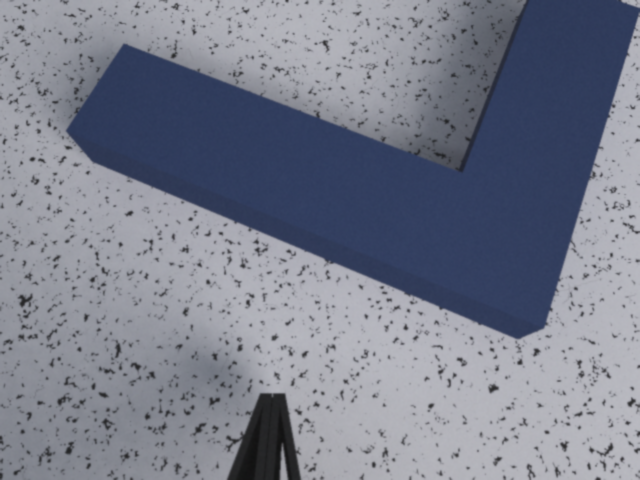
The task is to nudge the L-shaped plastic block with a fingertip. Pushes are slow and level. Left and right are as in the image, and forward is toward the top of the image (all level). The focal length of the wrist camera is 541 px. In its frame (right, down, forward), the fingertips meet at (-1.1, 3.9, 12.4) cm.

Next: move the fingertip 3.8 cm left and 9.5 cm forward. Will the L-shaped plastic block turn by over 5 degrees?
Yes.

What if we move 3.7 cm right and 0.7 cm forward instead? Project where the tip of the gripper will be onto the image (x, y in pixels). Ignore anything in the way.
(434, 379)

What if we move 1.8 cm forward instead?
(276, 330)

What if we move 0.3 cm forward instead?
(274, 396)
